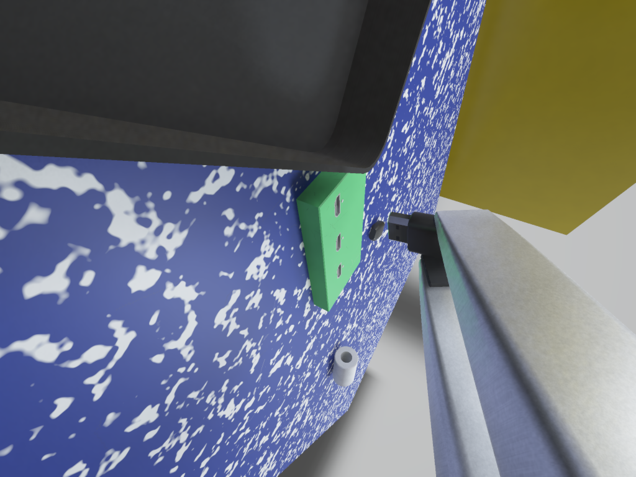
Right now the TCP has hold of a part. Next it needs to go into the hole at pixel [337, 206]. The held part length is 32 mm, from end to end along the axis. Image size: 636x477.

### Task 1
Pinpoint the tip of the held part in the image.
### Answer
(389, 227)

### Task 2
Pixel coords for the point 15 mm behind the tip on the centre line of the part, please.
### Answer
(425, 234)

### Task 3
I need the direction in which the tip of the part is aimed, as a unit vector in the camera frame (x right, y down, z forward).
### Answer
[-0.84, -0.22, 0.49]

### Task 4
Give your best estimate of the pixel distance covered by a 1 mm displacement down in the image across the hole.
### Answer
1.8

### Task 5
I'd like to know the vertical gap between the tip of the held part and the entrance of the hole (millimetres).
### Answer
37.5 mm

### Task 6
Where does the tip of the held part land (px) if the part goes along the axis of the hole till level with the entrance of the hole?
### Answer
(315, 199)

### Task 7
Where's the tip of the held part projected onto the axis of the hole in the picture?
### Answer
(400, 229)

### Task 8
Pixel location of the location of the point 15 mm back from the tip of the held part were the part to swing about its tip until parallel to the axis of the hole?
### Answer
(424, 240)

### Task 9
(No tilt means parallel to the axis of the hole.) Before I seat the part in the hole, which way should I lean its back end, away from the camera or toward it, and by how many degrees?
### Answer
Away from the camera, by 6 degrees.

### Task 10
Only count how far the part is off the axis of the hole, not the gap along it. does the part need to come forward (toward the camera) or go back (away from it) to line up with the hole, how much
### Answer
back, 30.1 mm

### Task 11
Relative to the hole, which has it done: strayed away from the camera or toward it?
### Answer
toward
